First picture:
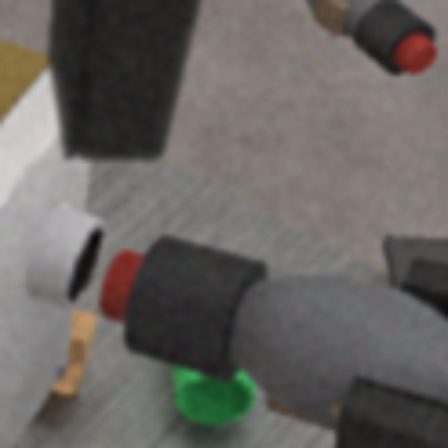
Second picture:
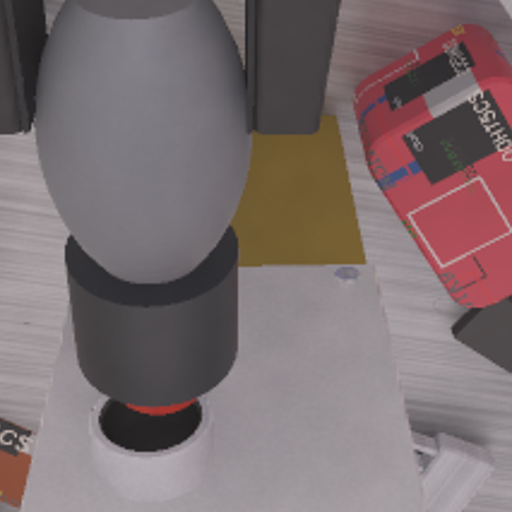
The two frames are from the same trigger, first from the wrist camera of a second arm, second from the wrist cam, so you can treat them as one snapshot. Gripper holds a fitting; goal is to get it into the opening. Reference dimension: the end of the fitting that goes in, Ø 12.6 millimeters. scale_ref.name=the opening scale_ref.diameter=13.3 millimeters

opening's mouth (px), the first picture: (85, 265)
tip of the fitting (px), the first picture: (114, 283)
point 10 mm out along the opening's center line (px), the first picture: (139, 285)
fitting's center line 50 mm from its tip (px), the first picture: (410, 370)
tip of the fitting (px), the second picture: (159, 380)
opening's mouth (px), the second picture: (150, 415)
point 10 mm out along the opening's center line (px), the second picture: (146, 357)
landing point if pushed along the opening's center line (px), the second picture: (162, 415)
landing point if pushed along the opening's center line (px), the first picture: (81, 271)

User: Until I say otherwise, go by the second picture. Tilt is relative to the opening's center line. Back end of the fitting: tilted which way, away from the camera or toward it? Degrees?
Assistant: Toward the camera, 8°

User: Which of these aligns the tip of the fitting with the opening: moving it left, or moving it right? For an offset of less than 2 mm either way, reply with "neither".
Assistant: neither

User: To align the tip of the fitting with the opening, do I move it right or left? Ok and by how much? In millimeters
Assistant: left, 2 mm

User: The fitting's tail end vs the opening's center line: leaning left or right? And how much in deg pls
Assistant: 0°

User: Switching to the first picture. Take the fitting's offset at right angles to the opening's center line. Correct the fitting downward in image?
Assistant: No
